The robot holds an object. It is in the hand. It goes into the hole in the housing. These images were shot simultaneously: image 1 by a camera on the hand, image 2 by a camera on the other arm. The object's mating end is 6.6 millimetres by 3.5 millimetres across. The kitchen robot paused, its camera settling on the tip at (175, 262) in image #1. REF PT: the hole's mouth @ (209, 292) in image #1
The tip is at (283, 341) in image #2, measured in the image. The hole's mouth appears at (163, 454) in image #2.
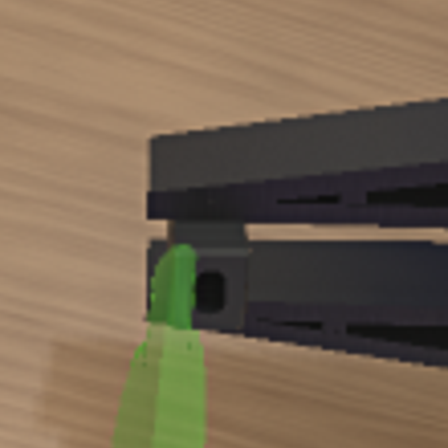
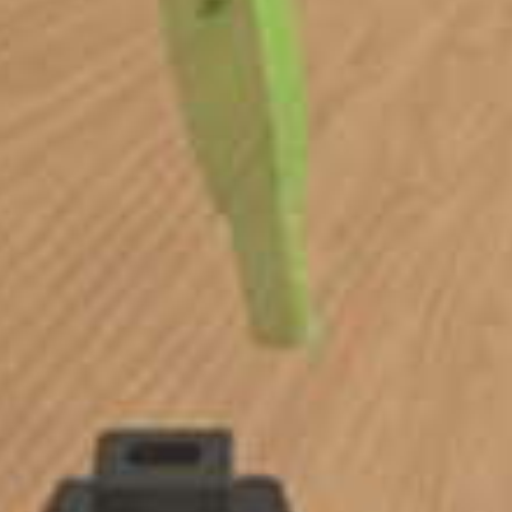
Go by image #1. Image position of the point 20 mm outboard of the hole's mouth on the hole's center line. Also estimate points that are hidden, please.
(218, 388)

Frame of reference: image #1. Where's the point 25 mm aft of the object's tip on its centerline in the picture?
(159, 417)

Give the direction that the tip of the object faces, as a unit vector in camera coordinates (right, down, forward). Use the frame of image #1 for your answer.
[0.10, -0.77, 0.63]

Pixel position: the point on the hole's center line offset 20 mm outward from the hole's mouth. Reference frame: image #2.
(156, 262)

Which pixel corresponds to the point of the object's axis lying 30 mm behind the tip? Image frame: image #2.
(230, 32)

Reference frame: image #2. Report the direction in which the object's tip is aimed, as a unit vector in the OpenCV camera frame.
[0.17, 0.92, 0.36]

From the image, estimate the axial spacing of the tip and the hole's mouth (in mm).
9 mm

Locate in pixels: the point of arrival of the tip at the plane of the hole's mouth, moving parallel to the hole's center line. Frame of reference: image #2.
(283, 424)

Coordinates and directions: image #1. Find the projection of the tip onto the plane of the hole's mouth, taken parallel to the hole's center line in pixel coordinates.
(173, 221)

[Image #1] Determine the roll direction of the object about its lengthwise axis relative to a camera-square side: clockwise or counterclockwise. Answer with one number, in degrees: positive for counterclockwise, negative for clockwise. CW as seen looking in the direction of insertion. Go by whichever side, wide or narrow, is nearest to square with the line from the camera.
-28

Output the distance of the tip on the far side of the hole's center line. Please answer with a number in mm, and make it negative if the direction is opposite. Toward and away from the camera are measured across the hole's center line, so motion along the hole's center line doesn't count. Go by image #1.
-12

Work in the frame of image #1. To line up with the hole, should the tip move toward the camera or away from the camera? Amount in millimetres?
away, 12 mm

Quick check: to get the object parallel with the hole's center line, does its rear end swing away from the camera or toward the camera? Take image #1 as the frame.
toward

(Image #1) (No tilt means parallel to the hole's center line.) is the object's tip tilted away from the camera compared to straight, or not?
no

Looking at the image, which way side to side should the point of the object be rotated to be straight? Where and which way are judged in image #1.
Left

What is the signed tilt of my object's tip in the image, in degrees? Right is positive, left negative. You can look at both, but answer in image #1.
7°

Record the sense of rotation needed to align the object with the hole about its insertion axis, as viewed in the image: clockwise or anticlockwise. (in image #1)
anticlockwise

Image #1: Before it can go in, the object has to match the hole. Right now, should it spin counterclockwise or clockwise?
counterclockwise
